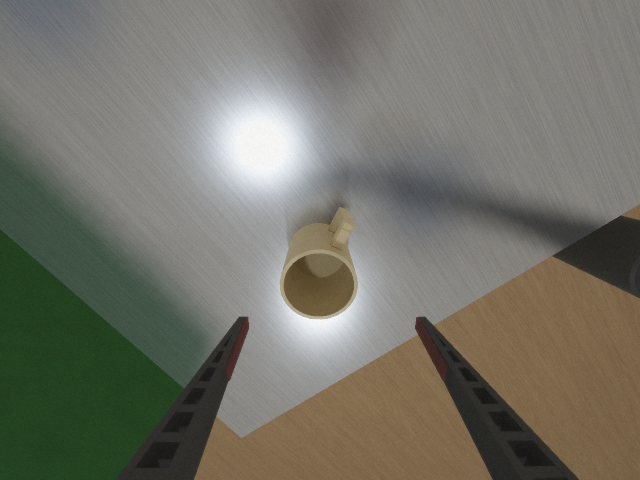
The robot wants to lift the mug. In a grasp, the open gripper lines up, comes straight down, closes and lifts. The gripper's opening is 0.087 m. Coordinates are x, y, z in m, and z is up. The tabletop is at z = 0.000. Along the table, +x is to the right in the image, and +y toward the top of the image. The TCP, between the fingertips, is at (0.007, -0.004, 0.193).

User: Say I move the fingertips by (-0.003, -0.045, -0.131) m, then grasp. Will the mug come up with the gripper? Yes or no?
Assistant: Yes

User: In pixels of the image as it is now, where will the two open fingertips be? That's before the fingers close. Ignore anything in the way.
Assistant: (279, 283) and (366, 283)
